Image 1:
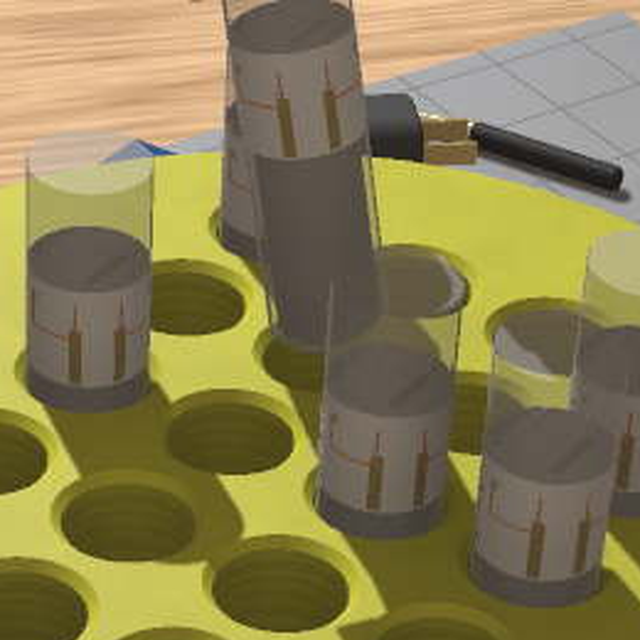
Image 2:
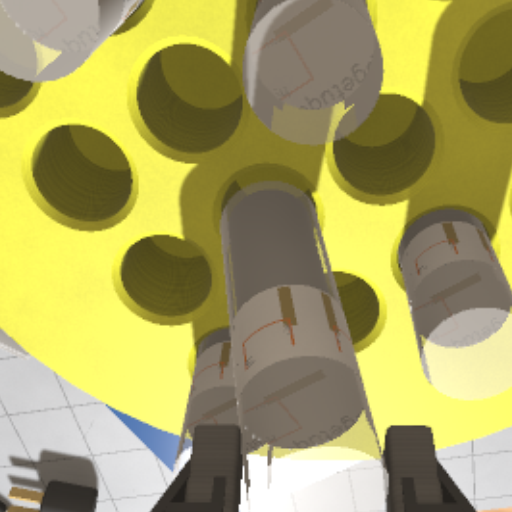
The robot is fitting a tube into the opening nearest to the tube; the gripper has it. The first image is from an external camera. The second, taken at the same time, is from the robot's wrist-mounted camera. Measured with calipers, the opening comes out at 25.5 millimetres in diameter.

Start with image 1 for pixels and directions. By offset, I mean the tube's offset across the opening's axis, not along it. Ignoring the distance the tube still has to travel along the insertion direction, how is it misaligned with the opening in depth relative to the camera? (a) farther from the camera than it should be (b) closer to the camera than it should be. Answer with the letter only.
b

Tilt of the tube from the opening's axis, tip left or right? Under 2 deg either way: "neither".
Right

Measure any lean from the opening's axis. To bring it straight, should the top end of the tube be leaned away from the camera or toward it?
Lean it 3 degrees toward the camera.

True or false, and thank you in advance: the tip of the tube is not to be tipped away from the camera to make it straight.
False

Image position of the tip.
(330, 324)

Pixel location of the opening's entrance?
(325, 353)

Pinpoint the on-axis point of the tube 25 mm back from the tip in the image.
(315, 215)

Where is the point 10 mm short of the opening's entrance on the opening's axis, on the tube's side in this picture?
(327, 311)

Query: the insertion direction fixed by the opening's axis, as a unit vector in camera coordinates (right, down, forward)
[-0.06, 0.79, 0.61]

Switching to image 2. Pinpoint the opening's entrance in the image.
(268, 218)

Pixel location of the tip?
(268, 223)

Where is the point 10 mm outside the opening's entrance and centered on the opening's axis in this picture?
(267, 234)

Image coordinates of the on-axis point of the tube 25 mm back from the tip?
(279, 280)

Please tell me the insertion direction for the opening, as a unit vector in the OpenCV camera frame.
[0.01, -0.61, 0.80]

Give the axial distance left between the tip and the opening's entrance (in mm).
8.4

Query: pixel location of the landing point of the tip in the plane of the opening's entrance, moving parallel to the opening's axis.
(270, 210)

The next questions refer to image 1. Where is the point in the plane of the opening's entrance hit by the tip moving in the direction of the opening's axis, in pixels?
(327, 359)
